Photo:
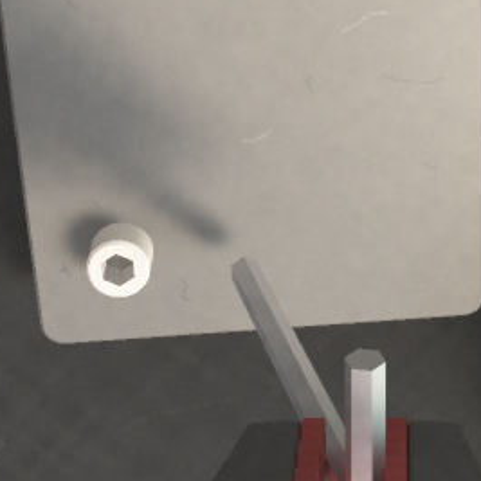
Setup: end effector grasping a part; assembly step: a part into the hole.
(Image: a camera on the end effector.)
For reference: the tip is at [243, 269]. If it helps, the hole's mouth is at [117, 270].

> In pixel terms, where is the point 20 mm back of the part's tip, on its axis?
[285, 352]
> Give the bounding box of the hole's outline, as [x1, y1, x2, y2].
[100, 254, 134, 285]
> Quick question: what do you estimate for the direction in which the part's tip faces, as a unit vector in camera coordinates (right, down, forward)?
[-0.35, -0.36, 0.87]
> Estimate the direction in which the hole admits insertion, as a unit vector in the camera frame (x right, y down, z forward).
[-0.10, -0.33, 0.94]
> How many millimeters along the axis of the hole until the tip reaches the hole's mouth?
0.6 mm
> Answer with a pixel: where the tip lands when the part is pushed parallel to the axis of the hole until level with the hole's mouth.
[243, 267]
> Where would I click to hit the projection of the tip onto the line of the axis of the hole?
[117, 272]
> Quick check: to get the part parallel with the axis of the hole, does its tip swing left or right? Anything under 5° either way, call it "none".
right
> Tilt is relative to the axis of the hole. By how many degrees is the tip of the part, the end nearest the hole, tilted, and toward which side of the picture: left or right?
15° to the left
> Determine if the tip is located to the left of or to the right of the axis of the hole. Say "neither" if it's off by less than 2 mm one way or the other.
right
